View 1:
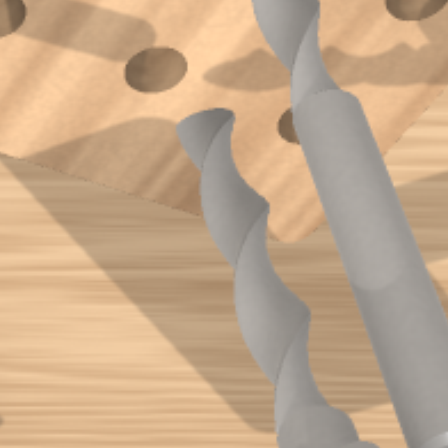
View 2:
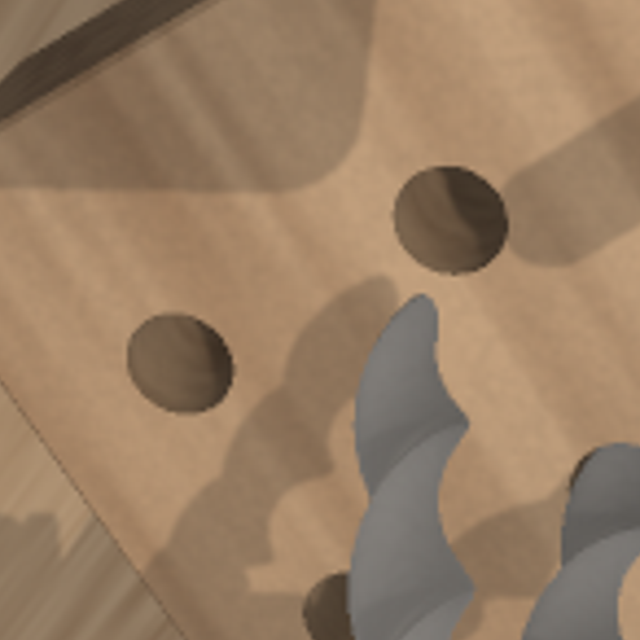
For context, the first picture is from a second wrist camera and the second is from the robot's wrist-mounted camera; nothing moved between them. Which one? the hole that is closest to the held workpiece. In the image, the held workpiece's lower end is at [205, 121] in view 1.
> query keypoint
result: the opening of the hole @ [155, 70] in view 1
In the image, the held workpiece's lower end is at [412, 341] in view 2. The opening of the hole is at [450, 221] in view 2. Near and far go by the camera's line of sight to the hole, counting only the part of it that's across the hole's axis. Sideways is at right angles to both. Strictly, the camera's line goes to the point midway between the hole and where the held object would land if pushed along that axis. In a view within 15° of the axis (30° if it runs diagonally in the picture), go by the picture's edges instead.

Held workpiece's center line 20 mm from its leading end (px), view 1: [247, 242]
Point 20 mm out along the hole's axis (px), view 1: [195, 213]
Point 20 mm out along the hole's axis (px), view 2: [375, 369]
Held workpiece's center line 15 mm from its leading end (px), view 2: [412, 487]
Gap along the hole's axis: 9.3 mm
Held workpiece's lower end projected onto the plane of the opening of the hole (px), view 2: [444, 275]
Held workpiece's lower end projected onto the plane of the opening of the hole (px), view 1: [186, 58]

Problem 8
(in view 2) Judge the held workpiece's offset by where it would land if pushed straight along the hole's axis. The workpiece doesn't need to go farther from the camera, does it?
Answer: No, it doesn't.

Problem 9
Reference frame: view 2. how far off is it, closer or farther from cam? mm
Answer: farther, 3.2 mm

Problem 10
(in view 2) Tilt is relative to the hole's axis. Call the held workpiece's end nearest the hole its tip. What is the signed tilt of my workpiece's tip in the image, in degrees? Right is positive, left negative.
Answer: -12°

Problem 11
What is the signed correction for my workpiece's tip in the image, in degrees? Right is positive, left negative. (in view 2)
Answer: 12°
